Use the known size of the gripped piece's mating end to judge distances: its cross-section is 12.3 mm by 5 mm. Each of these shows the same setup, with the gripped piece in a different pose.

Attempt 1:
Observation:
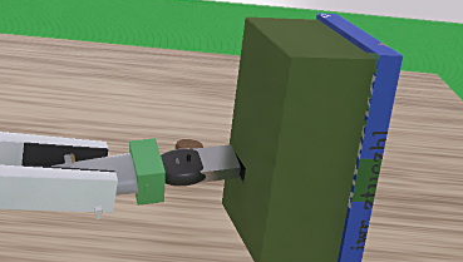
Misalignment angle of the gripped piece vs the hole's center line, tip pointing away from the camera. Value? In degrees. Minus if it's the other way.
-3.3
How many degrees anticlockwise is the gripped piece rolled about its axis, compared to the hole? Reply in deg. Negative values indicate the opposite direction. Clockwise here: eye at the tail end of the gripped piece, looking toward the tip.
-17.3
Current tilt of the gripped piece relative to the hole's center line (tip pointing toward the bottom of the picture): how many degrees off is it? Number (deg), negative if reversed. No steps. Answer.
-6.5
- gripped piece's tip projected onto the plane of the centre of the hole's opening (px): [237, 161]

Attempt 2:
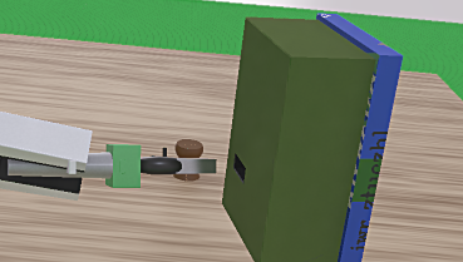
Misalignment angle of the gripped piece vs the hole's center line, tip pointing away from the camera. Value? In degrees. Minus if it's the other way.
-0.1
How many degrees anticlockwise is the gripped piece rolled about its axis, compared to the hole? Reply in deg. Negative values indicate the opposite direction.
+22.8
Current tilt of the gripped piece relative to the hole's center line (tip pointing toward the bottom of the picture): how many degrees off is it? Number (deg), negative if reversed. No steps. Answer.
+0.1
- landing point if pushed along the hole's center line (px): [236, 165]

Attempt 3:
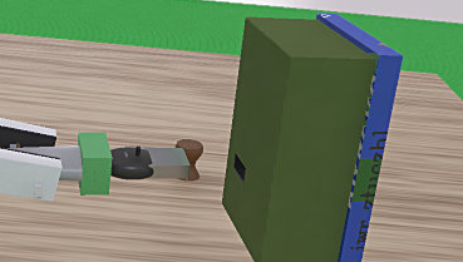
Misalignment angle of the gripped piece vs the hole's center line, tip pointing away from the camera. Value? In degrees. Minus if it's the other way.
0.0
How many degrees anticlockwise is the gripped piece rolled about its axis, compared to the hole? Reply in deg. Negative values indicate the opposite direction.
-5.0
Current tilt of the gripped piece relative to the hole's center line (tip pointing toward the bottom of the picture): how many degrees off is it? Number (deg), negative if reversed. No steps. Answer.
0.0
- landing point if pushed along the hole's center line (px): [240, 163]

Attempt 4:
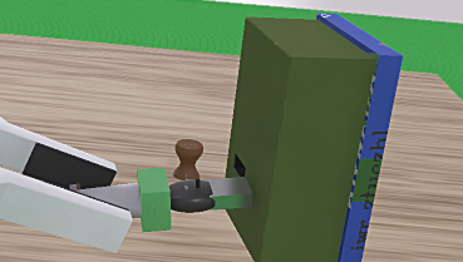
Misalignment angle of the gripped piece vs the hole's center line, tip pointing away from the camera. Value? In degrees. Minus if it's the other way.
-7.7
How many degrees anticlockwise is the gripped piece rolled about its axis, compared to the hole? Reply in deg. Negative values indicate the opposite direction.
0.0
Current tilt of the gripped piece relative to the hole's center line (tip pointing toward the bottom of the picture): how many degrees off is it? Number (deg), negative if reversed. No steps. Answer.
-4.1
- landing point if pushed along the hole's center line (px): [251, 191]

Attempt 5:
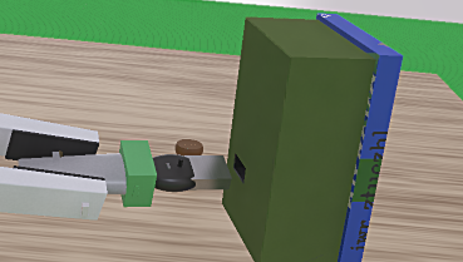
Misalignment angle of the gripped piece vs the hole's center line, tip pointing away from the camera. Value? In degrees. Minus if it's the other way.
+1.1
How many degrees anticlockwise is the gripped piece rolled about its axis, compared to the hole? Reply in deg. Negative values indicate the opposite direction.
-16.0
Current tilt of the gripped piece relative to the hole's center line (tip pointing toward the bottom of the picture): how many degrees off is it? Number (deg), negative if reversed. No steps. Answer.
-0.6
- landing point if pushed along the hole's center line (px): [241, 172]

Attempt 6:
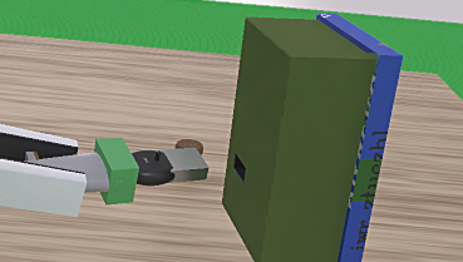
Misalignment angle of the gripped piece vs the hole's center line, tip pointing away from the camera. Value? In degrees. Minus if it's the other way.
+10.0
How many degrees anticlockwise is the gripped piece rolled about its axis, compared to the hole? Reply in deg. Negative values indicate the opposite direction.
-11.1
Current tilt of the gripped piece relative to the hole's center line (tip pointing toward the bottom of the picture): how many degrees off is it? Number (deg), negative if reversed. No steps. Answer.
-4.4
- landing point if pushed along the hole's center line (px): [239, 163]

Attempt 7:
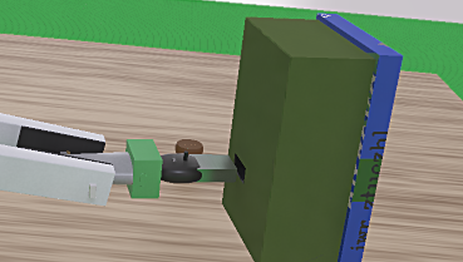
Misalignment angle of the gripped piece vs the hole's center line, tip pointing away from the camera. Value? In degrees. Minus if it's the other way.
0.0
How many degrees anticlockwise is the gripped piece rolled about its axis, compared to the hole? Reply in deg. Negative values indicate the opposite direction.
0.0
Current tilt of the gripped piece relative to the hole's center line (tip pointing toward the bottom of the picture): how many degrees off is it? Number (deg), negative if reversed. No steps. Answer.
0.0
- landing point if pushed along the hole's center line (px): [239, 168]

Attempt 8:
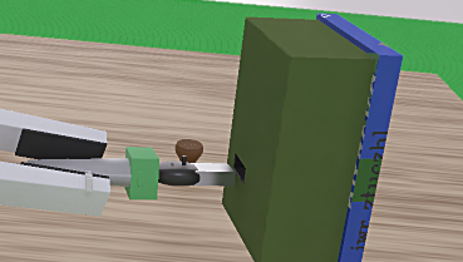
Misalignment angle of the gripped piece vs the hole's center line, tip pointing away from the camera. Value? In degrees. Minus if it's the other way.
-2.7
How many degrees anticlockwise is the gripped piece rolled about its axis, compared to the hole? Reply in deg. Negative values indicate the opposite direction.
+11.1
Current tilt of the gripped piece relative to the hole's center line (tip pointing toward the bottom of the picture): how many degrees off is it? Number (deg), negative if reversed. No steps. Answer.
+1.3
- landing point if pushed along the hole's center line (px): [238, 174]
